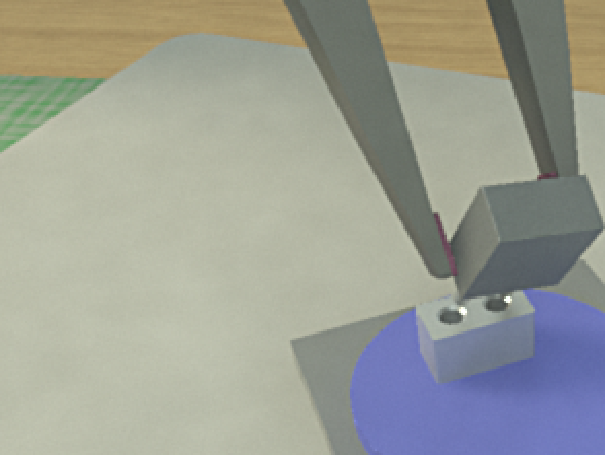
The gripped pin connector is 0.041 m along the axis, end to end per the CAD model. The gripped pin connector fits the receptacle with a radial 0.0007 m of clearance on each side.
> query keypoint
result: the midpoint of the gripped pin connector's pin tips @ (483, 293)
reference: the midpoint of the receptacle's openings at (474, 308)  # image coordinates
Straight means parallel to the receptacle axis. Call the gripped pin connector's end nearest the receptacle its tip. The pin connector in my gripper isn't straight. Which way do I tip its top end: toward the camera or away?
Away from the camera.
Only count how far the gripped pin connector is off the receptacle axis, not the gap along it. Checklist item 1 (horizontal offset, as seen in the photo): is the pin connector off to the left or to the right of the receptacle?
Right
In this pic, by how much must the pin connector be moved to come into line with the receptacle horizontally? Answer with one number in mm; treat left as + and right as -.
+2.4 mm
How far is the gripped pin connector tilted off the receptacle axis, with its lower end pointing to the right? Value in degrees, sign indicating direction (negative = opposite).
-19
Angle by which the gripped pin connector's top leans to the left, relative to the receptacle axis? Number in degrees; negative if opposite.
-19
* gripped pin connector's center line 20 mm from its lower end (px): (510, 254)
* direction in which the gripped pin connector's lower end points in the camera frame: [-0.28, 0.32, 0.91]
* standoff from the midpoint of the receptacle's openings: 3.8 mm
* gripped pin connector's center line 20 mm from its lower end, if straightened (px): (479, 224)
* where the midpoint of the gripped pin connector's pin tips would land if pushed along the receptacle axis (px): (484, 305)
